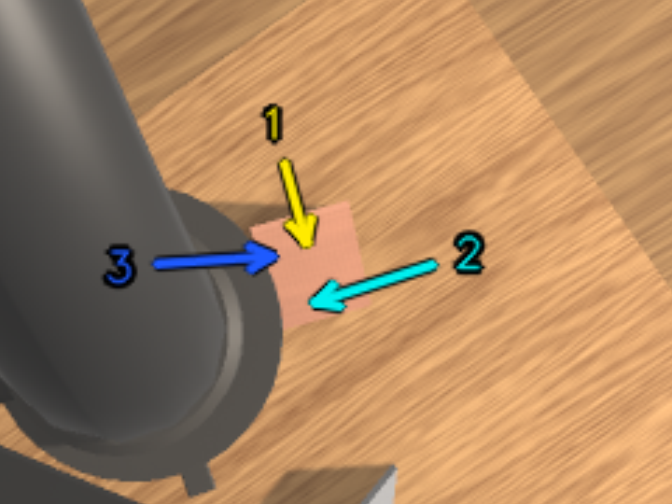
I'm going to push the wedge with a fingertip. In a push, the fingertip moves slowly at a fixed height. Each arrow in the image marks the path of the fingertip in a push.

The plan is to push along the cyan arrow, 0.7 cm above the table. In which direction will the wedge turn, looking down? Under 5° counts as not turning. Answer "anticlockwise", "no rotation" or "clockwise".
clockwise

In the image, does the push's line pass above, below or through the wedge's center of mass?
Below it

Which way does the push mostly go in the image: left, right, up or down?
left

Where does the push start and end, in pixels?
From (432, 265) to (315, 302)
